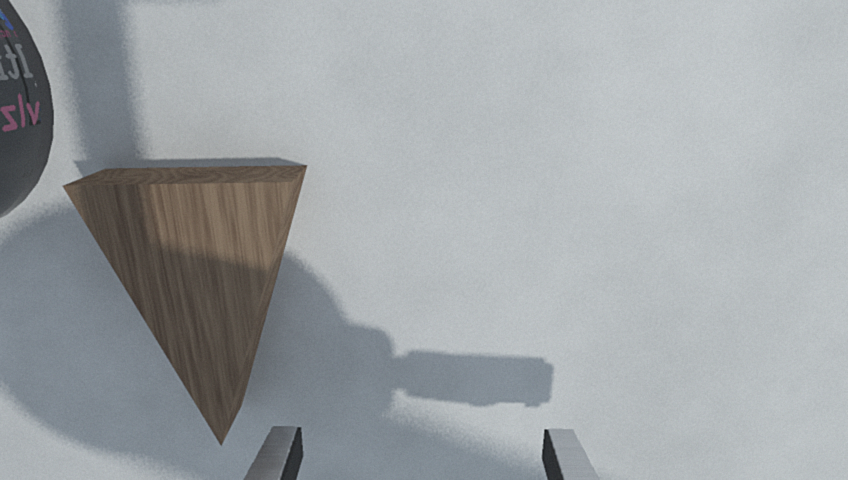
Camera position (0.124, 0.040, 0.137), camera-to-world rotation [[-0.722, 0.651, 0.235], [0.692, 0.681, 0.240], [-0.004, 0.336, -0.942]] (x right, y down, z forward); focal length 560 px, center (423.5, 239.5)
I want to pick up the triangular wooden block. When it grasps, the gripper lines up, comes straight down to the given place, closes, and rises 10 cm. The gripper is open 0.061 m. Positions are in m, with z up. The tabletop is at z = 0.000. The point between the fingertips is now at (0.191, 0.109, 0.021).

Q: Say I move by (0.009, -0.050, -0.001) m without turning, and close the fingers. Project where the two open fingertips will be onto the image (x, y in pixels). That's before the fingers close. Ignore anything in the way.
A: (123, 336) and (379, 339)

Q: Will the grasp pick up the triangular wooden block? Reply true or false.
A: false
